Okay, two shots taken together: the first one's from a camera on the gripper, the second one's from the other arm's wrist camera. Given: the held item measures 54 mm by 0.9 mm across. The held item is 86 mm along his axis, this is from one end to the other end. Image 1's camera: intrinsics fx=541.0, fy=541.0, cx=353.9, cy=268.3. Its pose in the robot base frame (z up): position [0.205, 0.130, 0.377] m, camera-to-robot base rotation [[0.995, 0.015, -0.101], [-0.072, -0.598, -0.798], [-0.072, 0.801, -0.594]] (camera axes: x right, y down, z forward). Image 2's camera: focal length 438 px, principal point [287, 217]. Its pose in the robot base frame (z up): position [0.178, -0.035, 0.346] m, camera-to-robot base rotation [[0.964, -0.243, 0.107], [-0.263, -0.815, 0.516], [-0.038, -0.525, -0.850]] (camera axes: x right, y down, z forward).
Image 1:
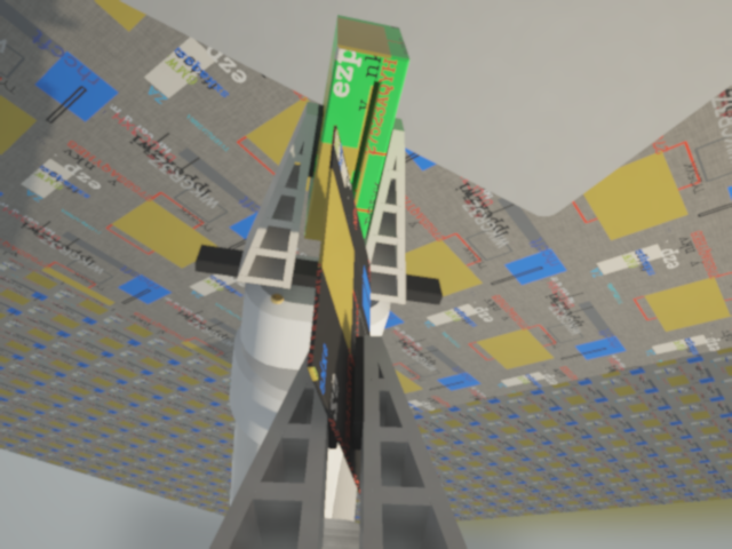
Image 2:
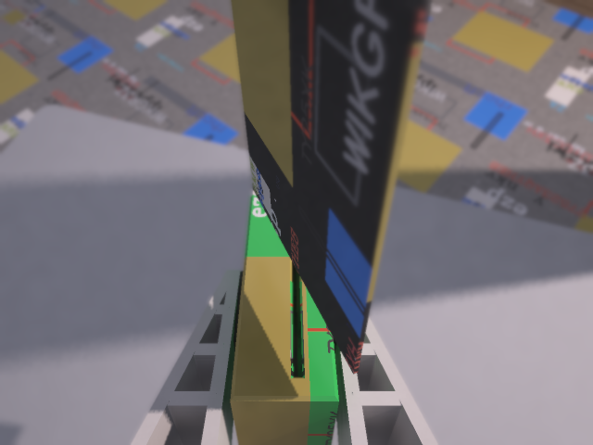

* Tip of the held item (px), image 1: [354, 202]
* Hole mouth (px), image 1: [358, 165]
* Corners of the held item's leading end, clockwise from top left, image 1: [334, 129], [337, 128], [369, 262], [367, 262]
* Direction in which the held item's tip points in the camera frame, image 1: [0.02, -0.67, 0.75]
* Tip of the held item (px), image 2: [295, 264]
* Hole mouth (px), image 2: [295, 273]
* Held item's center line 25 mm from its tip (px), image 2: [293, 179]
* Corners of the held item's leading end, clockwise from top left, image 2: [254, 192], [257, 192], [353, 366], [349, 367]
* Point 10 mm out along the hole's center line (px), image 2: [296, 245]
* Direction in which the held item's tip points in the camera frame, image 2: [0.03, 0.69, 0.72]
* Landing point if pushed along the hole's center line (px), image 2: [295, 296]
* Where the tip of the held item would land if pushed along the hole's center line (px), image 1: [353, 184]
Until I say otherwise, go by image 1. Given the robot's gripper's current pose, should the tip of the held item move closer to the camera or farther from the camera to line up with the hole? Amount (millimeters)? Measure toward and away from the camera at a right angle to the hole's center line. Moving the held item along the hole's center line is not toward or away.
7.1 mm closer
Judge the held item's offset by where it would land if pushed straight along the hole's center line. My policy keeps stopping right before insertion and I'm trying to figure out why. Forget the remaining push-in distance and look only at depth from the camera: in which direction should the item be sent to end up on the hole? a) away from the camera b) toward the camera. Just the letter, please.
b
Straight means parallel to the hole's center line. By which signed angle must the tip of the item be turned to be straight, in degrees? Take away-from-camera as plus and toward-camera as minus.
+4°
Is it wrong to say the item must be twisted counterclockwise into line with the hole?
Yes
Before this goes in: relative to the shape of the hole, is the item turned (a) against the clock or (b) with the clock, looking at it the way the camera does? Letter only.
a
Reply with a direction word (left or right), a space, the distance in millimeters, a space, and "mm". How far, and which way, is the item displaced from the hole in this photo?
left 2.0 mm
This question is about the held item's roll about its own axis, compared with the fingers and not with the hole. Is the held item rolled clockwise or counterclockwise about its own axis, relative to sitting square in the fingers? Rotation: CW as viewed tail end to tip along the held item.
Counterclockwise
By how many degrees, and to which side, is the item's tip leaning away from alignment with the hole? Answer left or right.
3 degrees, right
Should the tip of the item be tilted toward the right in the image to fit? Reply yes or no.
no
